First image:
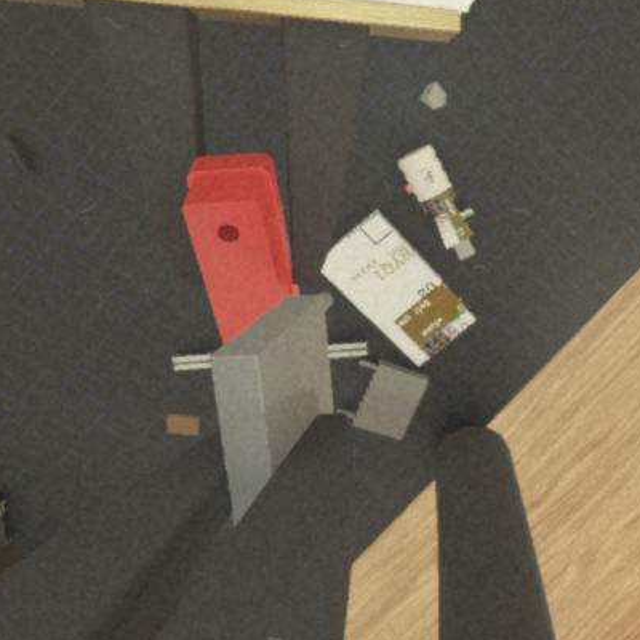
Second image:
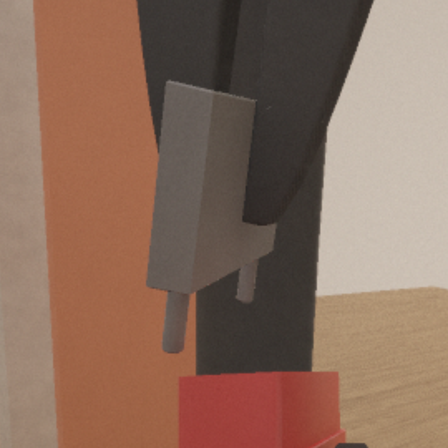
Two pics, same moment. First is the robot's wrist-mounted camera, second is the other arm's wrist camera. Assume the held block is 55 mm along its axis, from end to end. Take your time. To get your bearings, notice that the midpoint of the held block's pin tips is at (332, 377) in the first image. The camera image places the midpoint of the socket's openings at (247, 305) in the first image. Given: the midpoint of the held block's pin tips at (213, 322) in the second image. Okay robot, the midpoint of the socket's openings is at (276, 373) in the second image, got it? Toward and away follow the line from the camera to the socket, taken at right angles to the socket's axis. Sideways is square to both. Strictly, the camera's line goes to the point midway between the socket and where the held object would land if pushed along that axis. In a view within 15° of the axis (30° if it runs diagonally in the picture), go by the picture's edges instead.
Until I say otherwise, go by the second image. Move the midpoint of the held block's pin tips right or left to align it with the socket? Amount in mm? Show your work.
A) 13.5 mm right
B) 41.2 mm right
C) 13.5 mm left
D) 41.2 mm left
Leading end at (213, 322), socket at (276, 373)
Gap along the axis ≈ 13.7 mm
Pushed straight in, it lands at (213, 377)
Its miss has a component of 62.8 px left
Scale that way ≈ 4.64 px/mm
Offset = 62.8 / 4.64 = 13.5 mm
Answer: A
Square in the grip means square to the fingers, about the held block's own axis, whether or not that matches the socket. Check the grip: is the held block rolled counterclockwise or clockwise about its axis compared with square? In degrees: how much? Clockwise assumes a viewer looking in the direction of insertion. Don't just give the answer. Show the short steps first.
Across its leading end, its midline runs from (204, 320) to (221, 324)
Square in the fingers, that would run from (204, 320) to (221, 324)
So it's rolled about 0°
Answer: 0°
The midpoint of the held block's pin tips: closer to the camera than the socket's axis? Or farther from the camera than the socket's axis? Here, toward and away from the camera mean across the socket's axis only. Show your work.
The second image: leading end at (213, 322), socket at (276, 373)
The first image: leading end at (332, 377), socket at (247, 305)
Let g be the gap along the axis, d the offset away from the second image's camera, and s the offset to the right in the second image
s ≈ -13.5 mm
In the second image it looks 13.5 mm out along the axis: 1.0 g - 0.01 d = 13.5
In the first image it looks 16.9 mm out along the axis: 0.6 g + 0.66 d + 0.46 s = 16.9
Solving: g = 13.7 mm, d = 22.5 mm
Answer: farther
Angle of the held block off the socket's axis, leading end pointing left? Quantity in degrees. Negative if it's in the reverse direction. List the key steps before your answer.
Leading end at (213, 322)
50 mm back along its center line: (239, 118)
If it were straight, that would be at (212, 129)
The difference has a component of 28.6 px right
At about 4.53 px/mm, that's 28.6 / 4.53 = 6.3 mm
Its rear end leans asin(6.3 / 50) = 7° that way, so its leading end points left
Answer: 7
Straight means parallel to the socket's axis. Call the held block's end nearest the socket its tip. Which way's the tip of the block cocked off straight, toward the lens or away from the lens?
Away
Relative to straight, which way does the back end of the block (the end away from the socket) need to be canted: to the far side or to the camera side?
Far side
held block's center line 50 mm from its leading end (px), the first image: (261, 479)
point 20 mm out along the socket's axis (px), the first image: (239, 353)
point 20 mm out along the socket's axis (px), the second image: (275, 284)
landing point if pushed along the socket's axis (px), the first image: (331, 345)
